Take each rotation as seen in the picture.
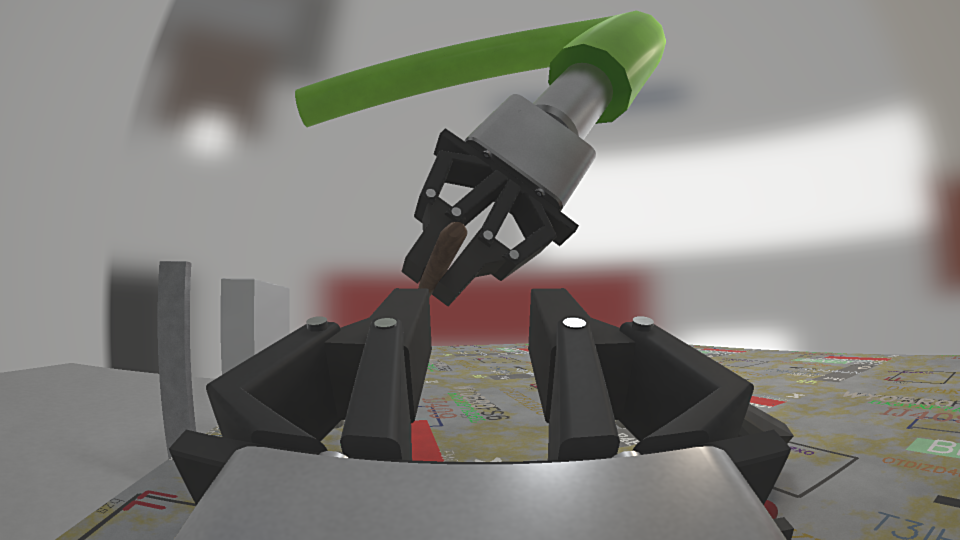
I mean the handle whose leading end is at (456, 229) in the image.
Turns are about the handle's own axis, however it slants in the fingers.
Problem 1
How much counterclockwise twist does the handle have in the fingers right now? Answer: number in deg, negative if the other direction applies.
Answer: -9
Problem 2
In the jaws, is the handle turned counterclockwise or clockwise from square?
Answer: clockwise
